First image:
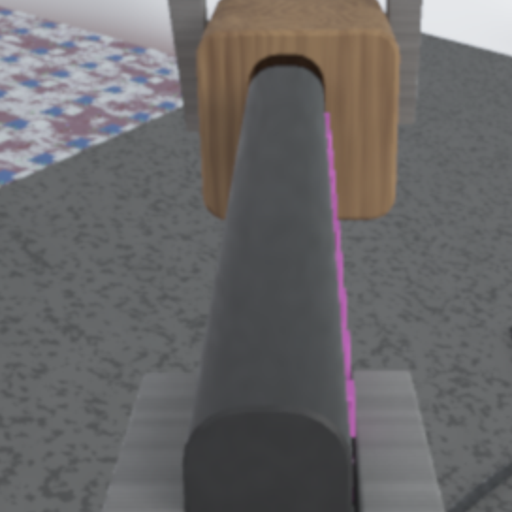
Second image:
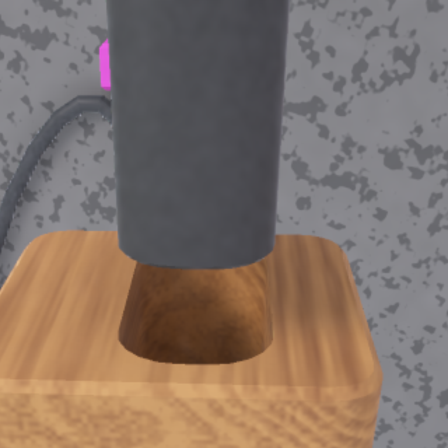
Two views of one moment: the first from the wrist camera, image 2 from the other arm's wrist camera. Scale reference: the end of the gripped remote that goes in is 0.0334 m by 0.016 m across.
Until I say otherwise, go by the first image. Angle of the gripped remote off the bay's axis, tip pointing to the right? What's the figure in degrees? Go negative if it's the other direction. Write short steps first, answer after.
Tip at (286, 143)
50 mm back along its center line: (282, 227)
If it were straight, that would be at (283, 227)
The difference has a component of 0.2 px to the left
At about 5.8 px/mm, that's 0.2 / 5.8 = 0.0 mm
Its back end leans asin(0.0 / 50) = 0° that way
Answer: 0

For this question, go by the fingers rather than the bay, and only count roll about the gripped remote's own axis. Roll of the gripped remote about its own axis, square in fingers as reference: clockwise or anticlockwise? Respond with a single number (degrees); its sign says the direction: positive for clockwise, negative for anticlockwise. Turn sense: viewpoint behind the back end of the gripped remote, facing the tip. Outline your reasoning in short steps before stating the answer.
Across its tip, its midline runs from (251, 144) to (321, 143)
Square in the fingers, that would run from (251, 144) to (321, 143)
So it's rolled about 0°
Answer: 0
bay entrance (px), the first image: (286, 131)
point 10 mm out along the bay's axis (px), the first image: (286, 143)
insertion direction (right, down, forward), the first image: [0.00, -0.42, 0.91]
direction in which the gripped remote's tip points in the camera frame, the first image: [0.01, -0.42, 0.91]
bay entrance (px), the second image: (199, 293)
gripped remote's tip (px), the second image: (199, 212)
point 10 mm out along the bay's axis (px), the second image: (199, 212)
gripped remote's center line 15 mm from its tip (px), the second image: (201, 70)
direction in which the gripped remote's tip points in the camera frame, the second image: [-0.01, 0.83, 0.55]
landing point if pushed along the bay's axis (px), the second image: (199, 293)
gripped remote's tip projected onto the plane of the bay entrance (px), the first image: (286, 131)

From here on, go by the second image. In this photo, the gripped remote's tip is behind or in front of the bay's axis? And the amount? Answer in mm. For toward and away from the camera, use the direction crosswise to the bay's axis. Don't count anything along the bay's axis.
0.0 mm

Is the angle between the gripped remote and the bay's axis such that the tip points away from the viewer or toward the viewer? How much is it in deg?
0°

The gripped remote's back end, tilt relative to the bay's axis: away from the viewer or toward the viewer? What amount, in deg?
0°
